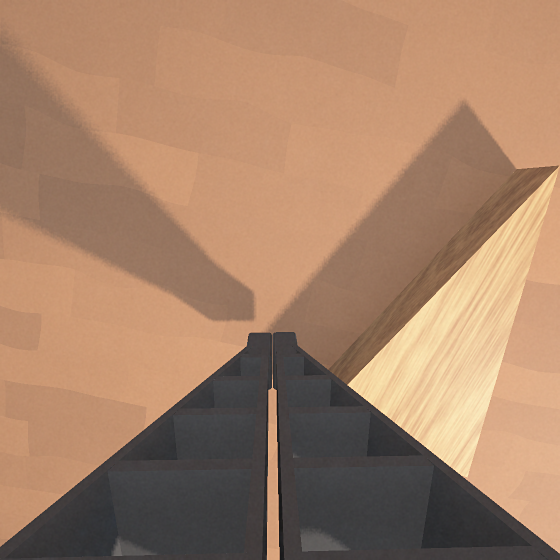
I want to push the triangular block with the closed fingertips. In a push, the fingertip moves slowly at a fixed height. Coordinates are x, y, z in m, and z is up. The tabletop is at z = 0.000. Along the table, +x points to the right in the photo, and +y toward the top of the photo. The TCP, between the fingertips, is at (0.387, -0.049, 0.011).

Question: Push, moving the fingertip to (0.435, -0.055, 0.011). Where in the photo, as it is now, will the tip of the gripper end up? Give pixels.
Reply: (400, 361)

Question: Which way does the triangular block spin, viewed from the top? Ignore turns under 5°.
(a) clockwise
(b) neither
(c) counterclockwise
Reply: c

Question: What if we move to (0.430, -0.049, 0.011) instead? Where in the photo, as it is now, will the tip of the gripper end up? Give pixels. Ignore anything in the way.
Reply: (388, 345)

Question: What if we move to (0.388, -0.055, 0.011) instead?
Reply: (274, 362)

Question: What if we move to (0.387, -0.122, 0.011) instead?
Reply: (273, 505)
